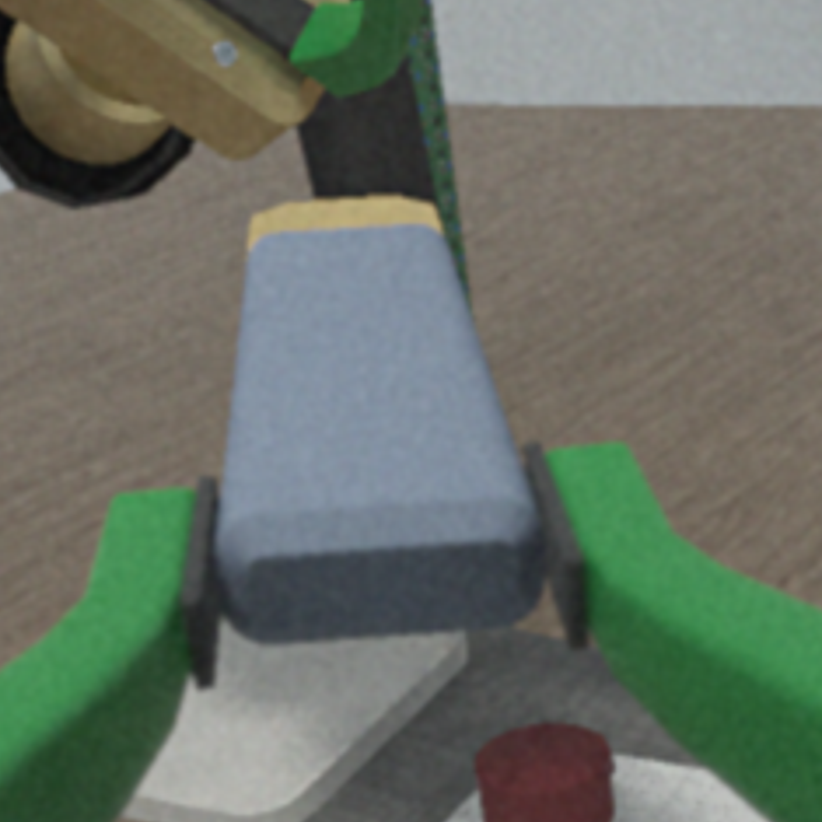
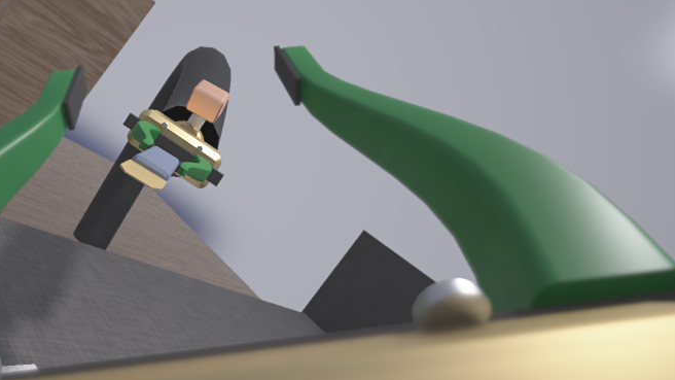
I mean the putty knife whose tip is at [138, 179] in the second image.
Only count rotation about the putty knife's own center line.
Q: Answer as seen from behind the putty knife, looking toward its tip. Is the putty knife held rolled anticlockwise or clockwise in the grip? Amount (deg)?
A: clockwise, 2°
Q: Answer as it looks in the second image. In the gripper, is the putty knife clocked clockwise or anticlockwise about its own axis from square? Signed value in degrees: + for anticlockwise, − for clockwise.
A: 2
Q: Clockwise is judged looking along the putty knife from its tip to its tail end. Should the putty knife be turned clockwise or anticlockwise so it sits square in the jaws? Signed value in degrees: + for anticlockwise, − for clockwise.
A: -2
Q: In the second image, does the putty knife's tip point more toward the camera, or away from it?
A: toward
